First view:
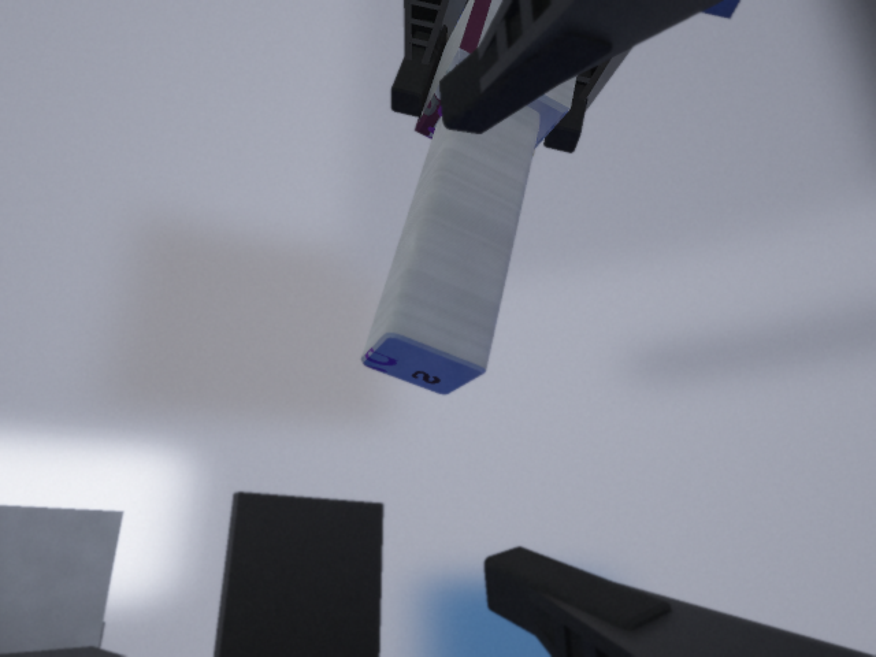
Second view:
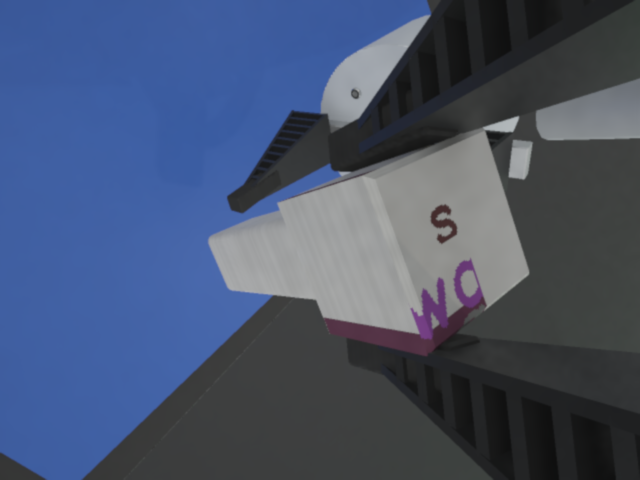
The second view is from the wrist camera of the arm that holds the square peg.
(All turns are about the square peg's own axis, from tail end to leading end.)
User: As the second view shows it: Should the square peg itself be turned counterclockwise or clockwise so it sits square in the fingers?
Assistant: clockwise
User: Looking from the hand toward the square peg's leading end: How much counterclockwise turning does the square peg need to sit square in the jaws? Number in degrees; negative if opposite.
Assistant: -19
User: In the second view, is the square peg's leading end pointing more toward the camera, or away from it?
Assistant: away
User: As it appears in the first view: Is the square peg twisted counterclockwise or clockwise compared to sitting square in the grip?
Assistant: clockwise
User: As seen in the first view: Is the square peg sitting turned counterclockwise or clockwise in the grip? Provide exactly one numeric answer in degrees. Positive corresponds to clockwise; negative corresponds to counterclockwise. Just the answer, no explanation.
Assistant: 19
